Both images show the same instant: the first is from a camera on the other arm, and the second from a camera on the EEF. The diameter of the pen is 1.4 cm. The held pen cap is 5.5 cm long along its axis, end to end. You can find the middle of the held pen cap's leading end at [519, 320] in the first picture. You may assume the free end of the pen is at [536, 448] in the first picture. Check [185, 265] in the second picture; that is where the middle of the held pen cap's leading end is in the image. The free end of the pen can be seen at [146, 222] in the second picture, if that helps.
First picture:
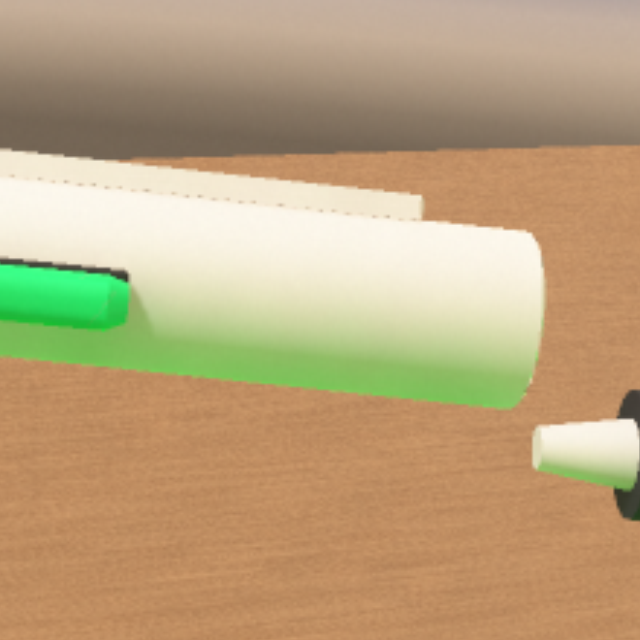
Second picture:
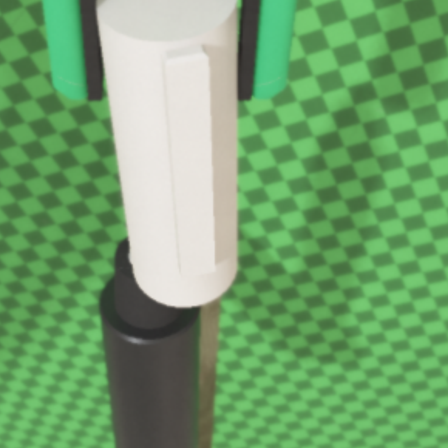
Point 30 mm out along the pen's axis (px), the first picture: [228, 426]
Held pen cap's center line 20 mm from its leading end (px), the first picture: [320, 299]
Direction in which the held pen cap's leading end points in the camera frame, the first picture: [0.99, 0.11, 0.05]
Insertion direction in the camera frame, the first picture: [1.00, 0.07, 0.00]
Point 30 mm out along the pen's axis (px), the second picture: [140, 93]
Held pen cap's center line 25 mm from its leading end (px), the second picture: [178, 163]
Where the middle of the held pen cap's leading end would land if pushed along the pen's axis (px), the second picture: [185, 270]
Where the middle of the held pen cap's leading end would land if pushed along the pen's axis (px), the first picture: [533, 321]
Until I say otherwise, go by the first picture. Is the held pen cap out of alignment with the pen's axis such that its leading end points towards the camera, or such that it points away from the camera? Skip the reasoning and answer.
Away
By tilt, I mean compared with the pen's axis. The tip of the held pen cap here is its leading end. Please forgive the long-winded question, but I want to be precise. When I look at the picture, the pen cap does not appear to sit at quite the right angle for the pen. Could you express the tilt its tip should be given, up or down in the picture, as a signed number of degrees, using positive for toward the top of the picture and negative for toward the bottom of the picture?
+2.0°
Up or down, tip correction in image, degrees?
Up 2.0°
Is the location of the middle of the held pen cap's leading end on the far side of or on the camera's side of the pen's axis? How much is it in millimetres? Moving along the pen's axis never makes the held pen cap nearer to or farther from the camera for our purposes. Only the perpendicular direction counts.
4 mm to the far side
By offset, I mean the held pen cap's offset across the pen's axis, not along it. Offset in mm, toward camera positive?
-4 mm
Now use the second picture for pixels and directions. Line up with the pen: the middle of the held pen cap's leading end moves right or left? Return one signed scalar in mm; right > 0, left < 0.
-7
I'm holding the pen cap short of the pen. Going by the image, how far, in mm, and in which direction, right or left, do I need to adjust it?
7 mm, left
